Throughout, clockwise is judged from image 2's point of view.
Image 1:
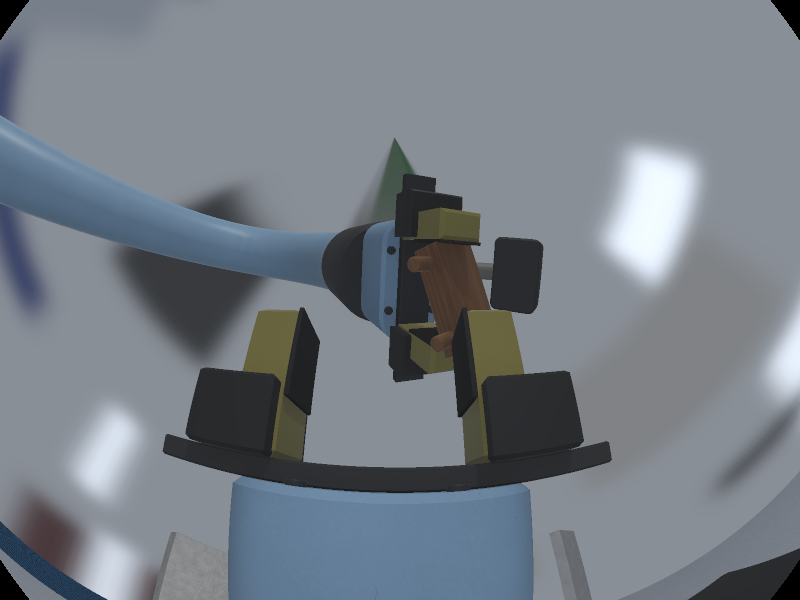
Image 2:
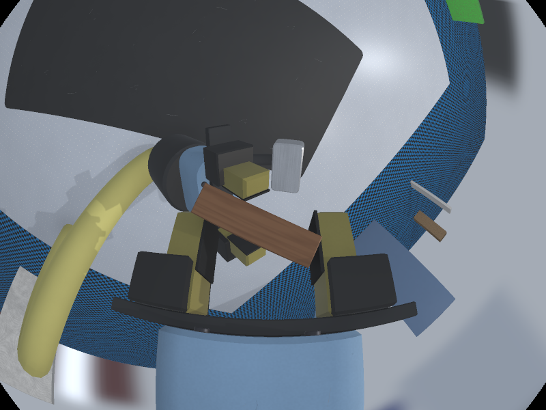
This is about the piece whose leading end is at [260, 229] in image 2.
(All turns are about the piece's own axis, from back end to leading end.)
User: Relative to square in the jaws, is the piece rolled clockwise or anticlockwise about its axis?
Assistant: Clockwise
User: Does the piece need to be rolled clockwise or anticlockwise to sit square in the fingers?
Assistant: Anticlockwise
